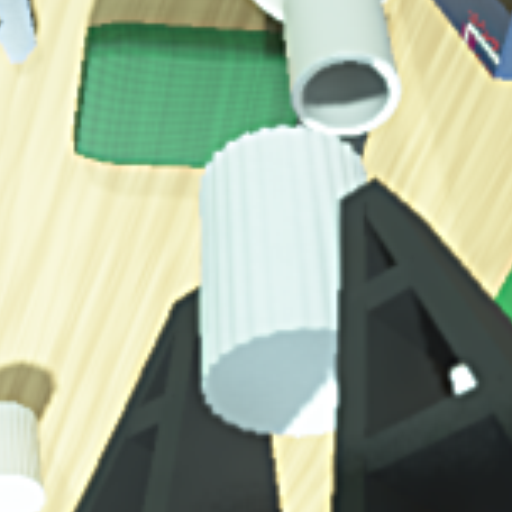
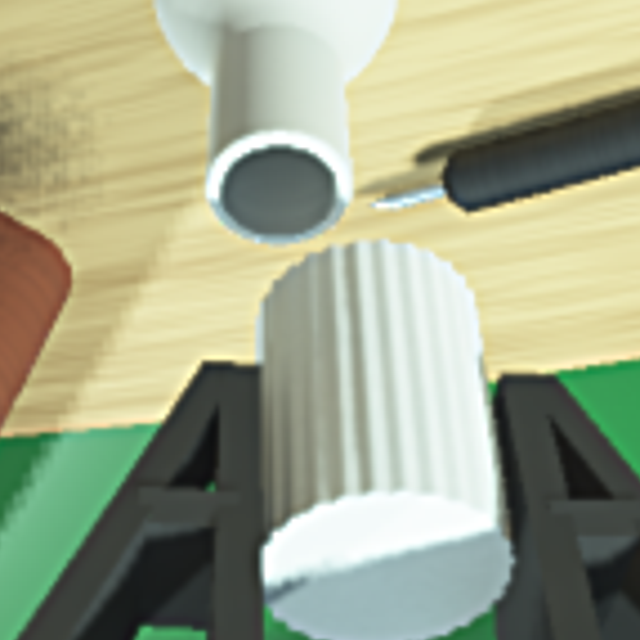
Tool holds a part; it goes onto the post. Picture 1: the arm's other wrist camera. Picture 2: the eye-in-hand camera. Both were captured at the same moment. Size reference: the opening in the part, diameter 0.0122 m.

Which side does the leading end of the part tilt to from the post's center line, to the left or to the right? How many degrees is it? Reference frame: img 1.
1° left
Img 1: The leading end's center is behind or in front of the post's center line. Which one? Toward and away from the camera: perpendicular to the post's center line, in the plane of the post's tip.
Behind
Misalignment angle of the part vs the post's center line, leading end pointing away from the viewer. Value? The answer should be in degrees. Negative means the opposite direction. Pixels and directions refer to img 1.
-1
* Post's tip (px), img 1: (346, 96)
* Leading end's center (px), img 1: (283, 187)
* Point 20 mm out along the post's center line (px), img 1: (367, 239)
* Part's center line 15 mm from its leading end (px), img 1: (294, 309)
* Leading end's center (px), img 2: (366, 324)
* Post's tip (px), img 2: (279, 191)
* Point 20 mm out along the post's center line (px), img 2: (281, 380)
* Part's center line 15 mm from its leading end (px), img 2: (377, 478)
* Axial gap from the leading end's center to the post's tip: 10.9 mm
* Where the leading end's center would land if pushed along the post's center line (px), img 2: (359, 227)
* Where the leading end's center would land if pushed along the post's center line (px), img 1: (277, 113)
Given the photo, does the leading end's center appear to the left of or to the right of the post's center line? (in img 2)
Right
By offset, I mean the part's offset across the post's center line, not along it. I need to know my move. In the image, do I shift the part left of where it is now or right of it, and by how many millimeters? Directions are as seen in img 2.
Left of it, 6.2 mm
